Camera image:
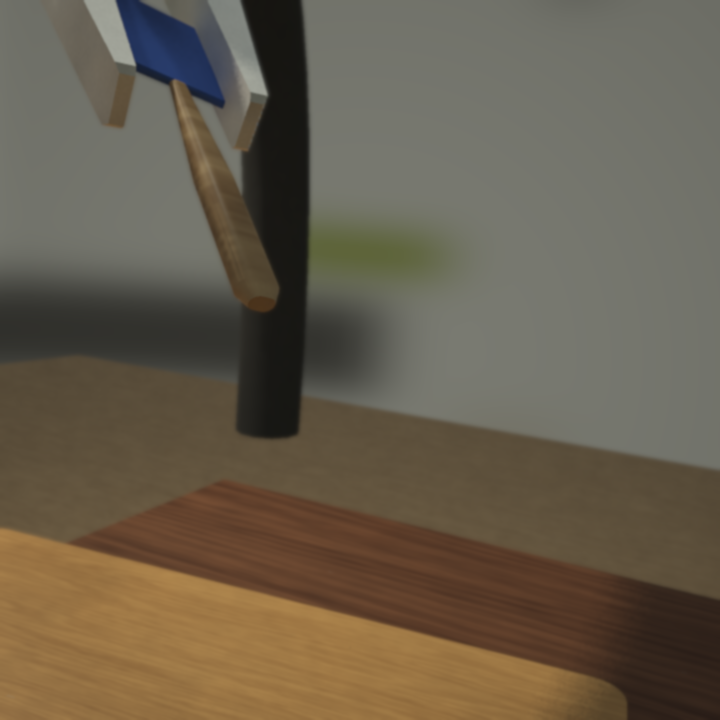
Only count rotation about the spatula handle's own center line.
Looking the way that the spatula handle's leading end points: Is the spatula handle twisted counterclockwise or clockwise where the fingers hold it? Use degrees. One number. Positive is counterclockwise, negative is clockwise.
13
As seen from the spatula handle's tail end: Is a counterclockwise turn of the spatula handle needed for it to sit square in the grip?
No
